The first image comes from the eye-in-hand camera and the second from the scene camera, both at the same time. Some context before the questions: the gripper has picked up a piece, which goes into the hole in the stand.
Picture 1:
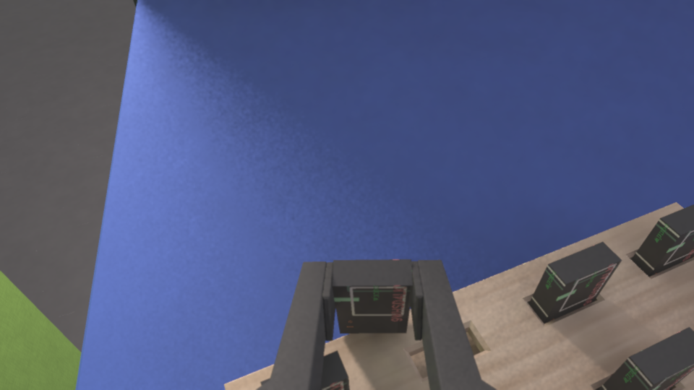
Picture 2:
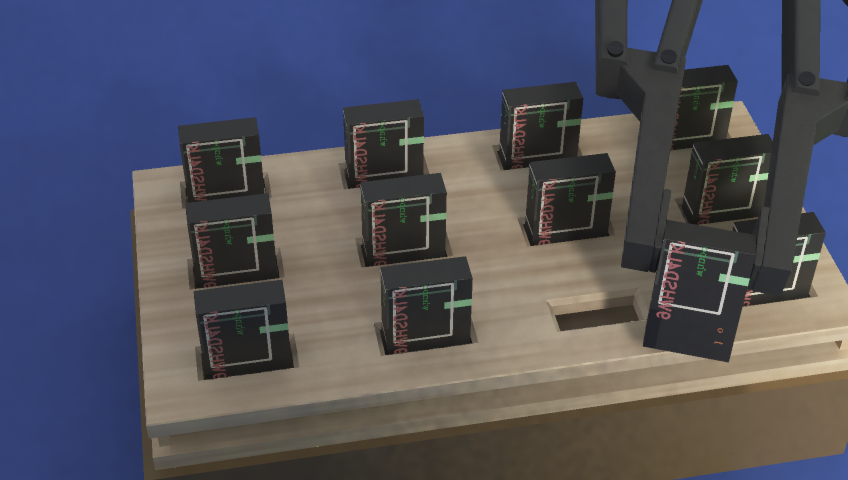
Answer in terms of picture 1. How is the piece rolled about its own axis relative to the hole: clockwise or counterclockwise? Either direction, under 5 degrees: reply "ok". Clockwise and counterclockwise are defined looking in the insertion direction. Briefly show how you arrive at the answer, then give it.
Across its tip, its midline runs from [340, 321] to [405, 321]
Matched to the hole, that would run from [342, 334] to [402, 309]
So it's rolled about 24° clockwise
Final answer: Clockwise

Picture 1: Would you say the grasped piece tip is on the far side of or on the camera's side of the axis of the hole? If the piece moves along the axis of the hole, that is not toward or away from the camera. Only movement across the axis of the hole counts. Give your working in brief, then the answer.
Picture 1: tip at [372, 321], hole at [447, 349]
Picture 2: tip at [686, 344], hole at [598, 309]
Let g be the gap along the axis, d the offset away from picture 1's camera, and s the offset to the right in picture 1
s ≈ -27.6 mm
In picture 1 it looks 0.3 mm out along the axis: 0.45 g + 0.88 d + 0.15 s = 0.3
In picture 2 it looks -6.3 mm out along the axis: 0.7 g - 0.7 d + 0.18 s = -6.3
Solving: g = 2.1 mm, d = 4.0 mm
Final answer: Far side

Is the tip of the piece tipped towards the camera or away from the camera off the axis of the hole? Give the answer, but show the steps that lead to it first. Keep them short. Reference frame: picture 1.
If it were straight, the piece would be seen about 28° from end-on
It's seen about 22° from end-on
Its tail end leans 28 - 22 = 6° towards the camera, so its tip points away from the camera
Final answer: Away

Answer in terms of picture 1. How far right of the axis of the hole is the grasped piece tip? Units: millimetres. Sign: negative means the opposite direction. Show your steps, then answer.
Tip at [372, 321], hole at [447, 349]
Gap along the axis ≈ 2.1 mm
Pushed straight in, it lands at [372, 324]
Its miss has a component of 77.5 px left
Scale that way ≈ 2.8 px/mm
Offset = 77.5 / 2.8 = 27.7 mm
Final answer: -27.7

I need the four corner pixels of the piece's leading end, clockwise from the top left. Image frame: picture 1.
[340, 310], [404, 309], [406, 333], [339, 333]

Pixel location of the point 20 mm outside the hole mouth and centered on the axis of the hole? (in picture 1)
[455, 322]

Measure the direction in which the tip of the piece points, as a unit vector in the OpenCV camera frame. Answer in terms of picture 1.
[0.05, 0.61, 0.79]

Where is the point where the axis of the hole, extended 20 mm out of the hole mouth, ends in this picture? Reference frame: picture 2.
[604, 260]

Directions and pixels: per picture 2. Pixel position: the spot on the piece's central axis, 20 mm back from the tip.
[698, 290]

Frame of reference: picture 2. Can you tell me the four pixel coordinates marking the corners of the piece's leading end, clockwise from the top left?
[645, 326], [730, 342], [728, 362], [642, 346]

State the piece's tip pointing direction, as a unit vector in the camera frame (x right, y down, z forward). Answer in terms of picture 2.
[-0.05, 0.79, 0.61]

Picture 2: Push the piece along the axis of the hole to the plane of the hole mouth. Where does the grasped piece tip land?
[685, 349]
